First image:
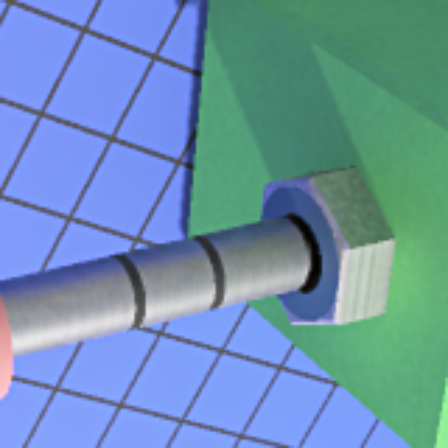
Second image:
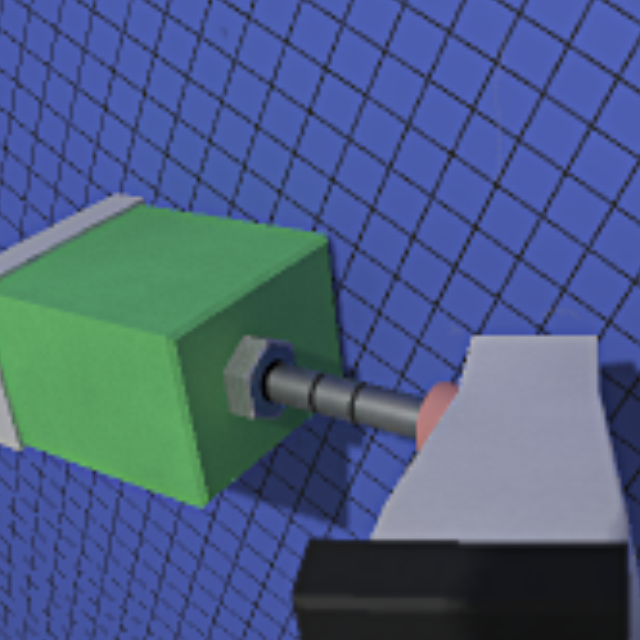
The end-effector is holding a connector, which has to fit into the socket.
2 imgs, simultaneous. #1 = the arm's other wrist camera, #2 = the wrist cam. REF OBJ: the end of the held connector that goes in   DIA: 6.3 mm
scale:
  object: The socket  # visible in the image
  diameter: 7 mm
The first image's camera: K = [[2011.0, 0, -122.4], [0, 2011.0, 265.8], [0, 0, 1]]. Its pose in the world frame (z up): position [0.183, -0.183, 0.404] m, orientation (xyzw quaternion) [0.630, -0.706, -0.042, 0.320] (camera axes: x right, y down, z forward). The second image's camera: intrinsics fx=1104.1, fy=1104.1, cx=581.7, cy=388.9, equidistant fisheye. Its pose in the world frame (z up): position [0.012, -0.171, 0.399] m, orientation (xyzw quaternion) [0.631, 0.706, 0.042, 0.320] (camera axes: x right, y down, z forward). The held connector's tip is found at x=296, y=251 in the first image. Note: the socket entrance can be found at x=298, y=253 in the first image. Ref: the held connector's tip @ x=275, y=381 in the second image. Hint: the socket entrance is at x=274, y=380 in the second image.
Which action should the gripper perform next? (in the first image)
It's lined up and straight, so guide it straight in.
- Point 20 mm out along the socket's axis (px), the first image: x=91, y=302
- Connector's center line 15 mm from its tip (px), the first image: x=142, y=287
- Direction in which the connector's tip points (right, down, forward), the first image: [0.92, -0.20, 0.34]
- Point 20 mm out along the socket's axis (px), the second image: x=378, y=407
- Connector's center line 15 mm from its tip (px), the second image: x=352, y=401
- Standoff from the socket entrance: 0 mm
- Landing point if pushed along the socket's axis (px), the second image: x=274, y=381
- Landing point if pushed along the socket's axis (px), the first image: x=297, y=250
